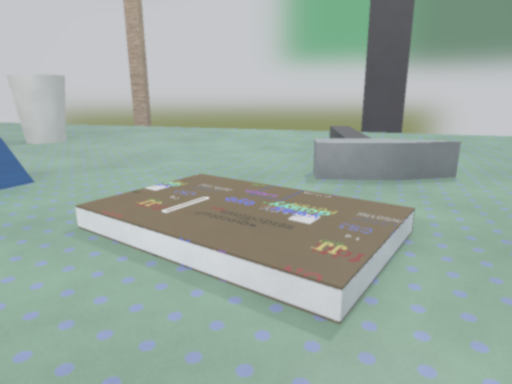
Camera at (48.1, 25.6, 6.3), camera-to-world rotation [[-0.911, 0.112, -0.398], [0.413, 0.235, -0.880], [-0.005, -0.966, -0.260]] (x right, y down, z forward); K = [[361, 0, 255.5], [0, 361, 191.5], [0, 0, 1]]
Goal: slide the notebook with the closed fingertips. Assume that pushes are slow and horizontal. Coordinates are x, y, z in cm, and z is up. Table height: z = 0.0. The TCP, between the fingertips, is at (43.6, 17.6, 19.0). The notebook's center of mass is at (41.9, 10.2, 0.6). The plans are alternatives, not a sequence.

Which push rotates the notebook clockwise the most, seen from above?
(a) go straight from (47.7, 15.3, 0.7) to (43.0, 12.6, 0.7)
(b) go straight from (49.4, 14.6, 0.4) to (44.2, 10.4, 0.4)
(b)

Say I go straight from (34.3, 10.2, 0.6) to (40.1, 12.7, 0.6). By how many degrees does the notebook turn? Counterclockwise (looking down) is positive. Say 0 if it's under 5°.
-27

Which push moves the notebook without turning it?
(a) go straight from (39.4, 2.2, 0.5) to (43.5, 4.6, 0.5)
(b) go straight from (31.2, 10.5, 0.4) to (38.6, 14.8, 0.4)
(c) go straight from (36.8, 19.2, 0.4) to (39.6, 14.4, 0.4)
(c)

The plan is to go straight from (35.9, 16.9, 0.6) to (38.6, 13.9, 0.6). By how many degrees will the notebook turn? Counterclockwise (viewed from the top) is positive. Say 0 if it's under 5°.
0

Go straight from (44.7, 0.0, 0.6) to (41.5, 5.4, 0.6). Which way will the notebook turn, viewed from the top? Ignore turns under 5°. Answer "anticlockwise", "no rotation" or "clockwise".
clockwise
